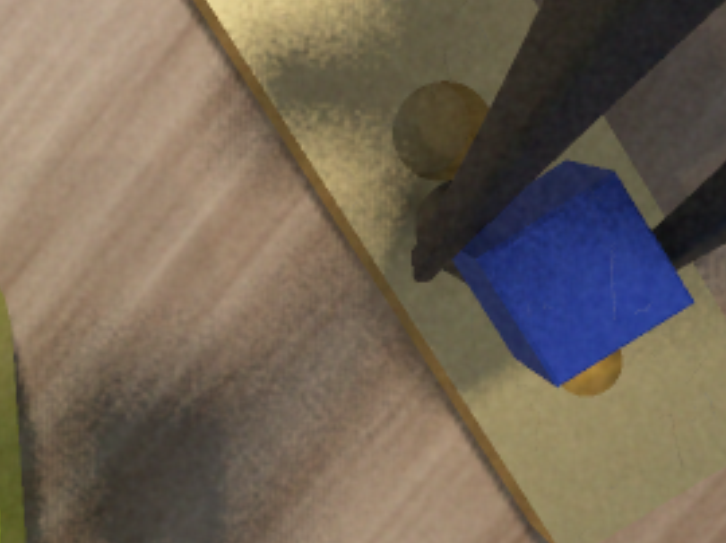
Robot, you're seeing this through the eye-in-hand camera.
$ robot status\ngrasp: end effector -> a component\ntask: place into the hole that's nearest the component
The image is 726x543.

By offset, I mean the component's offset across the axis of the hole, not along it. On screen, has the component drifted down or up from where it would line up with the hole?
Down
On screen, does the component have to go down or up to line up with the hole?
Up
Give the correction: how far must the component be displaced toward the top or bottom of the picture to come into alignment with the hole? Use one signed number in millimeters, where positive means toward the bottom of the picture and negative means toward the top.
-11.8 mm
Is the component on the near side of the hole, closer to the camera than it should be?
No
